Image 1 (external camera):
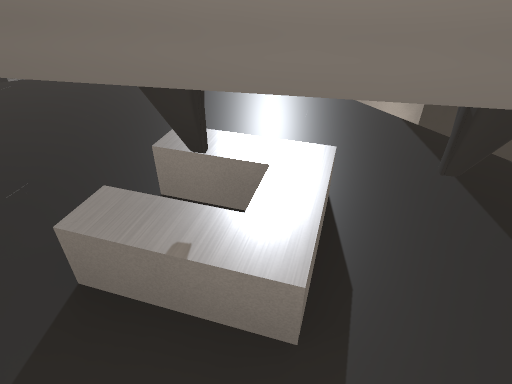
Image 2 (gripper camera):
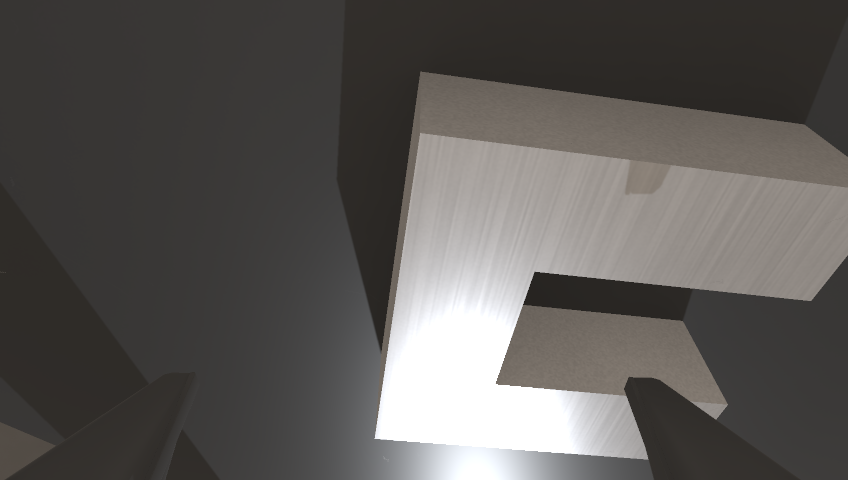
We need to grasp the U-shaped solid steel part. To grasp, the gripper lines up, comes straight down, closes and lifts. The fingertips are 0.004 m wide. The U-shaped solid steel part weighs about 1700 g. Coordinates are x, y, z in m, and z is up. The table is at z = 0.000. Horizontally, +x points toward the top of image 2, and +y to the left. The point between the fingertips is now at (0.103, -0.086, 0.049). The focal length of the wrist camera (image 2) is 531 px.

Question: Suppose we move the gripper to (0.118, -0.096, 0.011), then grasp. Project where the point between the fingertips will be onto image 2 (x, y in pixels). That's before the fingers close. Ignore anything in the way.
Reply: (454, 220)

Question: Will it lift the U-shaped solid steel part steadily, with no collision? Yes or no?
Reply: No
